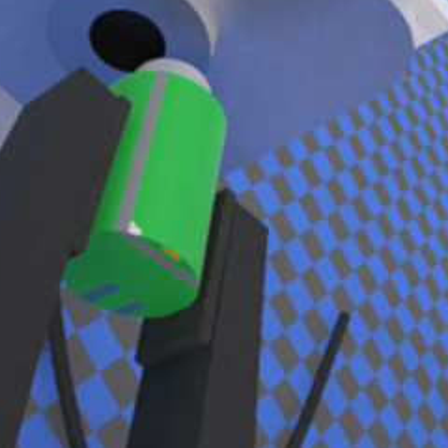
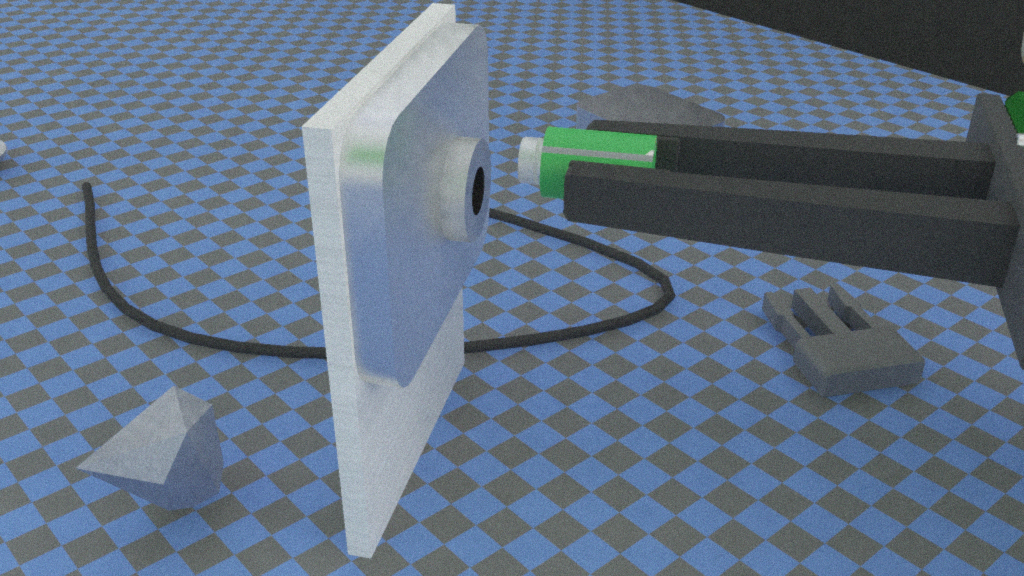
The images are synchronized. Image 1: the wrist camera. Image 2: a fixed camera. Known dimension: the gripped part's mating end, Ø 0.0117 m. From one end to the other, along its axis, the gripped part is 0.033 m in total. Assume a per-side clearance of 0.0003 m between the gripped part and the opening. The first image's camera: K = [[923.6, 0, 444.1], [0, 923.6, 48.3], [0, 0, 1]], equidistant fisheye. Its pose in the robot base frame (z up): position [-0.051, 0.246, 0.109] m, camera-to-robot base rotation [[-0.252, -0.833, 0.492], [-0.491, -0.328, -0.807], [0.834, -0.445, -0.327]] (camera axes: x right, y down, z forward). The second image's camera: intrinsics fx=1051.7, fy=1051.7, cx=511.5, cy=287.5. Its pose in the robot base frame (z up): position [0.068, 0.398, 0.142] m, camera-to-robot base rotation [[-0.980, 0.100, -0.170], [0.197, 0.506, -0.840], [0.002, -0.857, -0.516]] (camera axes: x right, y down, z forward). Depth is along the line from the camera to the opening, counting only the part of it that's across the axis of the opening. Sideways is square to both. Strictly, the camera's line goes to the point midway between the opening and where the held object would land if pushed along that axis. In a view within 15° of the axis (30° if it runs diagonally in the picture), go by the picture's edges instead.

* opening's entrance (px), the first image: (127, 41)
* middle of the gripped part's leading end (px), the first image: (171, 88)
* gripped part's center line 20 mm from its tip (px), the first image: (144, 194)
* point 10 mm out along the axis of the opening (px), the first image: (110, 84)
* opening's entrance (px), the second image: (478, 191)
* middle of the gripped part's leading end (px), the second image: (521, 159)
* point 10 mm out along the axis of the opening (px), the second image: (517, 195)
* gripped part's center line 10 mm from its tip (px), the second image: (561, 163)
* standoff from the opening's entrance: 9.9 mm
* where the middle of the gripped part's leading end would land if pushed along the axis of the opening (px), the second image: (483, 156)
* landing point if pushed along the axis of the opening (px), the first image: (184, 45)

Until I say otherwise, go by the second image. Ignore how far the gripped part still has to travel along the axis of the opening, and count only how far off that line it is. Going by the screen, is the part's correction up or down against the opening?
The correction is down on the screen.

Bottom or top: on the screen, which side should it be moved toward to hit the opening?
bottom

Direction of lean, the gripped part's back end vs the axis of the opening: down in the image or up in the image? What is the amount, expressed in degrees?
1 degree up

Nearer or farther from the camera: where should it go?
nearer

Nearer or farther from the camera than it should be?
farther

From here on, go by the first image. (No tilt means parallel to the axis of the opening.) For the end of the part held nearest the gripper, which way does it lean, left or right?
right
